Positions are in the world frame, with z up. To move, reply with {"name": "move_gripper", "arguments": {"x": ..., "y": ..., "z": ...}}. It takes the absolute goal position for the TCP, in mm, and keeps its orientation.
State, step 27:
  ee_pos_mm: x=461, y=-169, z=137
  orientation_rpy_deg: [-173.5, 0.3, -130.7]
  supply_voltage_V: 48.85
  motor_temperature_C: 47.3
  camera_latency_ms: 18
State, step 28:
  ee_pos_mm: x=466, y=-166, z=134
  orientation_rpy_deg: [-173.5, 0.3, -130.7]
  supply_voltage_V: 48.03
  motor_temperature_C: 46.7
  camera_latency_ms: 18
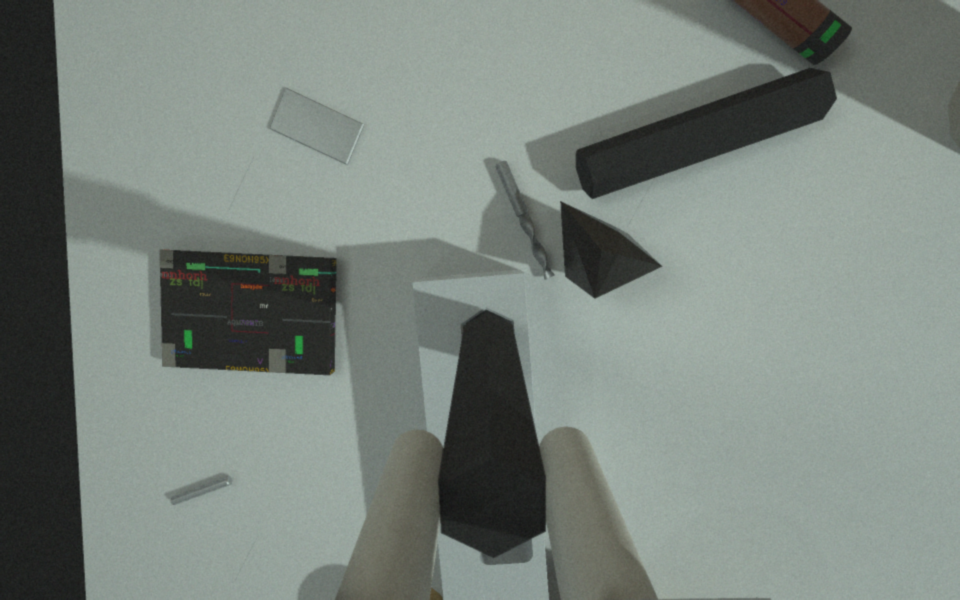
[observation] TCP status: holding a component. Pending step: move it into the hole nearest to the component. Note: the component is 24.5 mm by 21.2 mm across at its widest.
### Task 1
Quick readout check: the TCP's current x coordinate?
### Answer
466

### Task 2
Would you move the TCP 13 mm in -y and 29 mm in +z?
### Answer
{"name": "move_gripper", "arguments": {"x": 466, "y": -179, "z": 163}}
